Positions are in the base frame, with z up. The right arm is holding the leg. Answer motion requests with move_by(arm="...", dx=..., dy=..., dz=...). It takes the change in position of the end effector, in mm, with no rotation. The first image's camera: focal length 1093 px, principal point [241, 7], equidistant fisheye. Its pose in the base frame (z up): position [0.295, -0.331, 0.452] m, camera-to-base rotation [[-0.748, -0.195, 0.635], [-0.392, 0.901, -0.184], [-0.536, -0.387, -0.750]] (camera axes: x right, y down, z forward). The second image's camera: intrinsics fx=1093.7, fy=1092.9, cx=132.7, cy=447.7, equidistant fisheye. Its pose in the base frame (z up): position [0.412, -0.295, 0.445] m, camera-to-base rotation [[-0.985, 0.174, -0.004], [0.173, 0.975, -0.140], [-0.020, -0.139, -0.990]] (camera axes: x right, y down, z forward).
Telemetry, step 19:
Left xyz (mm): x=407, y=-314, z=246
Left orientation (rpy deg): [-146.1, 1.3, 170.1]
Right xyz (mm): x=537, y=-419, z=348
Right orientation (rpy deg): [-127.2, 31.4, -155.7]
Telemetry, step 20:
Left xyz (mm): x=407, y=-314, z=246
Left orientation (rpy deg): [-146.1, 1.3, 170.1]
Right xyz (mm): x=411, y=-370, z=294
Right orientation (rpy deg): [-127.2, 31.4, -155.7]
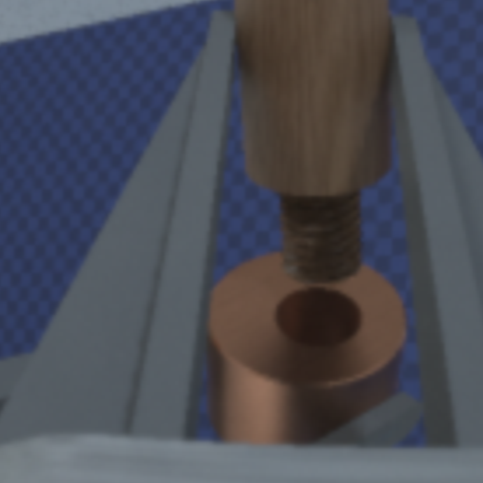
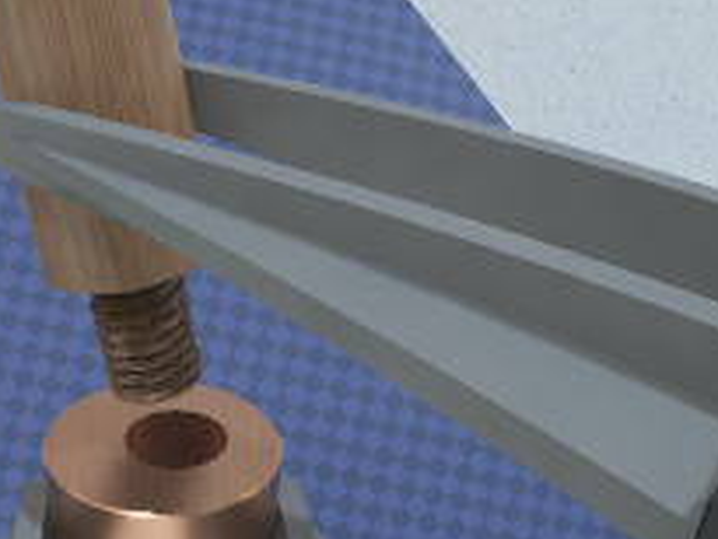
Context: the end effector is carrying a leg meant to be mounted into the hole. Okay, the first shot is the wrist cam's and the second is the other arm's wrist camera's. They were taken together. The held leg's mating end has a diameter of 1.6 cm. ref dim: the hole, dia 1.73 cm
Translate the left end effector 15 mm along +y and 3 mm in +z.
move_by(arm="left", dx=0, dy=15, dz=3)

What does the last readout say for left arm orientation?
[-146.1, 1.3, 170.1]
